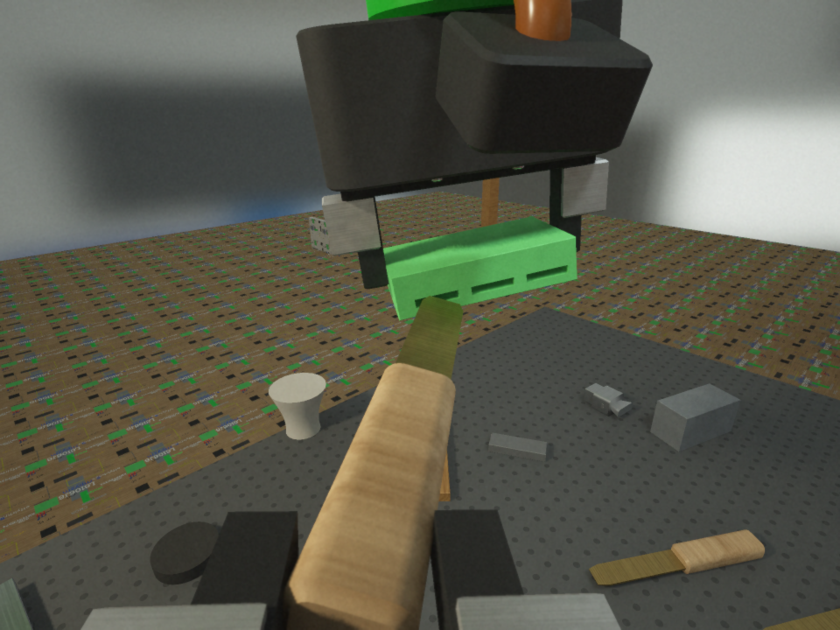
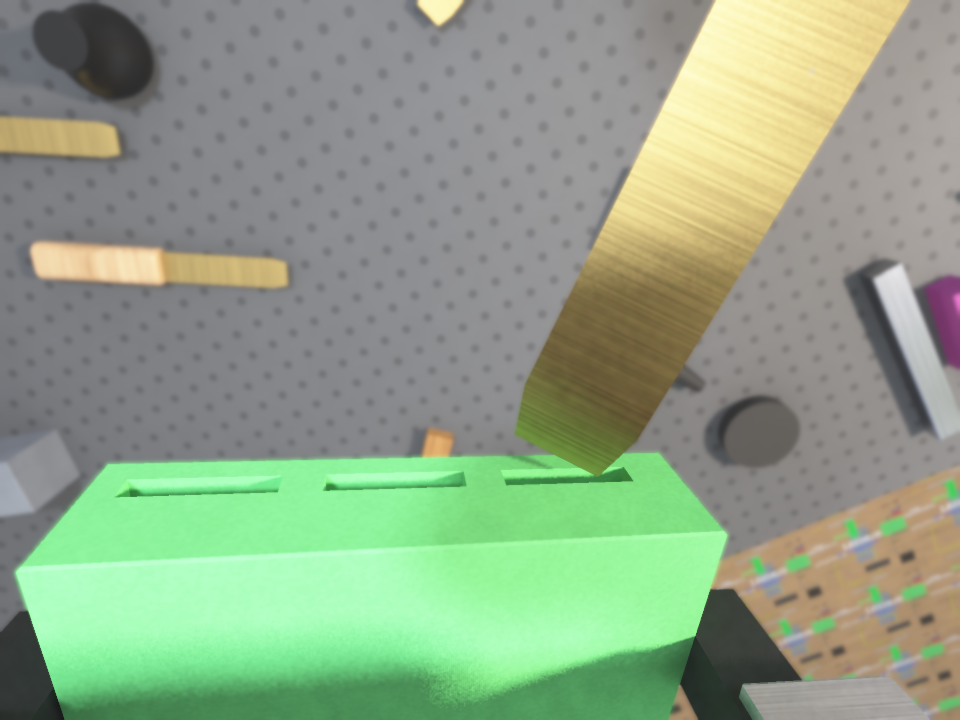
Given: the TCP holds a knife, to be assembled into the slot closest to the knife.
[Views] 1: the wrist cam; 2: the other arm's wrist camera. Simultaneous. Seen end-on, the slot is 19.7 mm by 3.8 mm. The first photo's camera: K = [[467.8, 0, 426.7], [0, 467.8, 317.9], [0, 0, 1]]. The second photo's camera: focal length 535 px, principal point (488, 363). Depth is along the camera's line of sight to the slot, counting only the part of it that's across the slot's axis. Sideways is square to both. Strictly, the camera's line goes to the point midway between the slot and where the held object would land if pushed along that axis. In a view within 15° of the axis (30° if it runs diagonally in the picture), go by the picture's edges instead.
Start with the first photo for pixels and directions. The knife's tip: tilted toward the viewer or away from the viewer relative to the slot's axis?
Away
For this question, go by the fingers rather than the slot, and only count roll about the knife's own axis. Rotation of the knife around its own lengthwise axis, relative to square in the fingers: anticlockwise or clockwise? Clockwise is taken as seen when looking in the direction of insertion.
Clockwise
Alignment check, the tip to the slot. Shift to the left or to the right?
Left
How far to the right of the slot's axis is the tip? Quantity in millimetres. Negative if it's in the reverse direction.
2.2
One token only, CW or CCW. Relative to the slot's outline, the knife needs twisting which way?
CCW
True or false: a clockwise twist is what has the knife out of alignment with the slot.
True
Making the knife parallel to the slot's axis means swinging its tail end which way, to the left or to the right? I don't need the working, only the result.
Right
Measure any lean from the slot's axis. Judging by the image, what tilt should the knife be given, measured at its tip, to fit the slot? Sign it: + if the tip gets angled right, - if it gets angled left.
-16°
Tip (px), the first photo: (444, 300)
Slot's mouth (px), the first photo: (437, 298)
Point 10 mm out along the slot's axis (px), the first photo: (442, 307)
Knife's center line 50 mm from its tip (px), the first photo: (428, 352)
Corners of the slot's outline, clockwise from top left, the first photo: (414, 299), (458, 289), (459, 298), (416, 308)
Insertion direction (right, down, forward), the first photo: [-0.18, -0.38, 0.91]
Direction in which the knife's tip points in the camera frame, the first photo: [0.14, -0.38, 0.92]
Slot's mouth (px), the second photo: (567, 475)
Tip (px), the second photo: (556, 454)
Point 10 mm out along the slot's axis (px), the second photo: (577, 417)
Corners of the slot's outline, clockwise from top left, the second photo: (501, 470), (623, 466), (633, 481), (506, 485)
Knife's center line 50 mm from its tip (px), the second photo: (749, 106)
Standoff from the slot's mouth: 3.8 mm
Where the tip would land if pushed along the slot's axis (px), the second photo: (552, 476)
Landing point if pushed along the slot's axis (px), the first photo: (442, 297)
